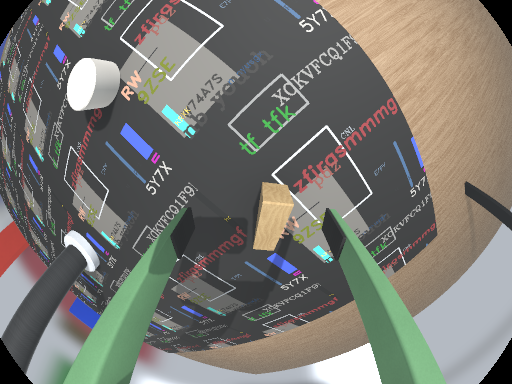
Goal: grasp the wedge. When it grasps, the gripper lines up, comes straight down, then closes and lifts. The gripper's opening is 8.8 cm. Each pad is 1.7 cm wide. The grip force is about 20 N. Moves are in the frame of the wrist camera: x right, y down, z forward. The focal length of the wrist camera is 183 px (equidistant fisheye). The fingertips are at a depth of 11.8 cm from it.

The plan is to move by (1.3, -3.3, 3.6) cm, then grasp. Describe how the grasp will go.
The fingers miss it, and close on air.

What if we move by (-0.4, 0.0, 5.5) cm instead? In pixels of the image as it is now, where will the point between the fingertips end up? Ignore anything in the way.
(253, 210)

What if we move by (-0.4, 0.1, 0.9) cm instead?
(251, 218)

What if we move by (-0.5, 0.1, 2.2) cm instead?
(251, 216)

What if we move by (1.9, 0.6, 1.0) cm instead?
(285, 225)

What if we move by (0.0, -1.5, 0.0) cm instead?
(258, 196)

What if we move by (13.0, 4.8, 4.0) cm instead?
(378, 253)

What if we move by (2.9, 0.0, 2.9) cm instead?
(293, 213)

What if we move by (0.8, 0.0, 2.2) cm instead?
(268, 215)
